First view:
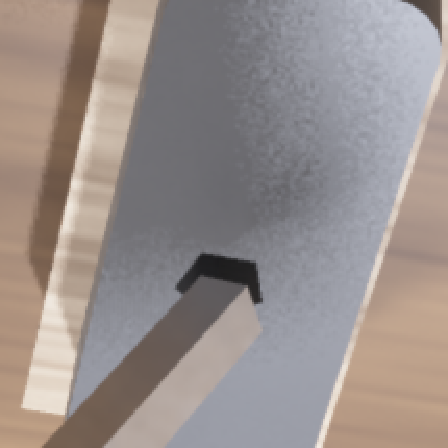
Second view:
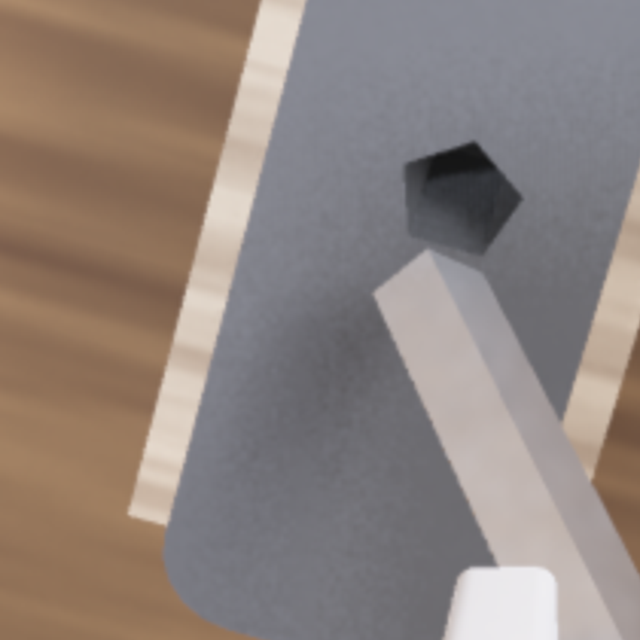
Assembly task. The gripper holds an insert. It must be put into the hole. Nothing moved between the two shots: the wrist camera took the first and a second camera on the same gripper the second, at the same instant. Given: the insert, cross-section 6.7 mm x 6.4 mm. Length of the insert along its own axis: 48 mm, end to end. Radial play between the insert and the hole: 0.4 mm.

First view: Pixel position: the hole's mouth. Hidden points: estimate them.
(221, 284)

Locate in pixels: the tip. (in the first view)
(227, 308)

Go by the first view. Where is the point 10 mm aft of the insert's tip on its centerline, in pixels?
(166, 376)

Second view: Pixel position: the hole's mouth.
(458, 199)

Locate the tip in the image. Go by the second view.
(426, 294)

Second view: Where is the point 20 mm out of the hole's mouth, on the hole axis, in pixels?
(417, 341)

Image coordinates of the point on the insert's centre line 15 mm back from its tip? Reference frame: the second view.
(500, 446)

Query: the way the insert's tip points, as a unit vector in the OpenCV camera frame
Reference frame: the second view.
[-0.31, -0.44, 0.84]

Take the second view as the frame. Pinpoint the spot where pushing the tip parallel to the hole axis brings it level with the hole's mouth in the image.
(439, 251)

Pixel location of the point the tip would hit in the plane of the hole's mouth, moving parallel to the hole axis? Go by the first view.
(233, 254)

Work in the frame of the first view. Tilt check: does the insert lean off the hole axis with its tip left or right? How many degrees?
23.9 degrees right

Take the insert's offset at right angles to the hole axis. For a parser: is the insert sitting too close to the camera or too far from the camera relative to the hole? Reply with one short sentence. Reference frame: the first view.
It is too close to the camera.

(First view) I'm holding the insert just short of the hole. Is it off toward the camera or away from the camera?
It's off toward the camera.

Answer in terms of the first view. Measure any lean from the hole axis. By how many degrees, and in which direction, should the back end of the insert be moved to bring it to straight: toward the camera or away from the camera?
7.8°, away from the camera

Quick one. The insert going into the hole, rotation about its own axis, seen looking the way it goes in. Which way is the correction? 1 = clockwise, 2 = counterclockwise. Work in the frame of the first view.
1
